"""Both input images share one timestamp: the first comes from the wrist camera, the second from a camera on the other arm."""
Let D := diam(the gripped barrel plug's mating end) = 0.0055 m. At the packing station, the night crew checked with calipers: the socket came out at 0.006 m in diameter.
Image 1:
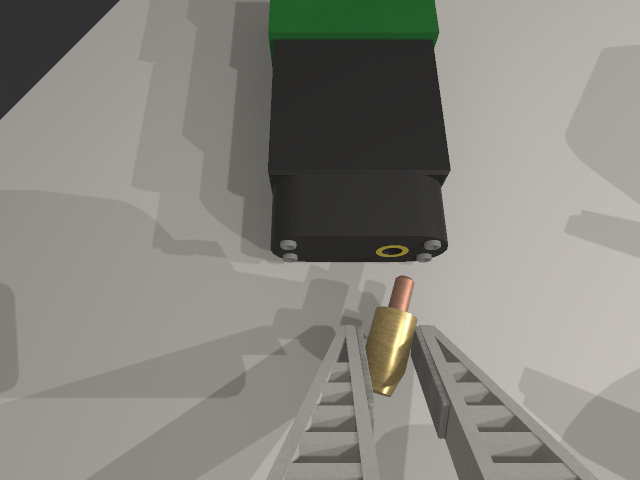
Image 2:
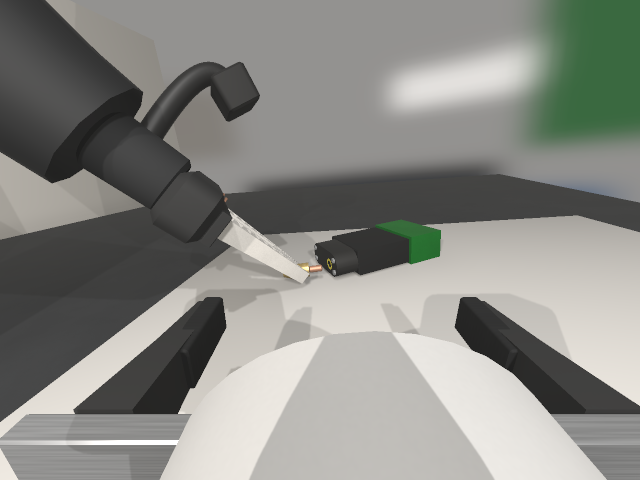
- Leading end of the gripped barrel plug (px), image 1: [405, 278]
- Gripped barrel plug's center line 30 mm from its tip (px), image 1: [378, 382]
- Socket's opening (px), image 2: [329, 264]

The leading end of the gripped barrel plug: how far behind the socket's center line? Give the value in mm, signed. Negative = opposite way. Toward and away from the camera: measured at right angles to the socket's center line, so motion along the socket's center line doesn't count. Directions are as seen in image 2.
-3.0

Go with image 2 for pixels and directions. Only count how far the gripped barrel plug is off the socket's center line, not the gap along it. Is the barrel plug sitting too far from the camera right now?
No
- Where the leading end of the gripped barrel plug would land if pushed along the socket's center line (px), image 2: [331, 265]
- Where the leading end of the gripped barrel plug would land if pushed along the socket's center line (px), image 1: [403, 251]
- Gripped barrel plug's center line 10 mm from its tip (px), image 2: [310, 269]
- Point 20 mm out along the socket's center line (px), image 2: [307, 269]
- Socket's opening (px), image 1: [392, 251]
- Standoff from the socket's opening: 8.2 mm
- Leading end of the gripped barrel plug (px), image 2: [322, 267]
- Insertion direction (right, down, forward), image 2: [0.92, -0.20, 0.33]

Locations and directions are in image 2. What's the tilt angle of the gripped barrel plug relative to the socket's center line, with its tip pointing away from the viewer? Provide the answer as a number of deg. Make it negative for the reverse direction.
-16.7
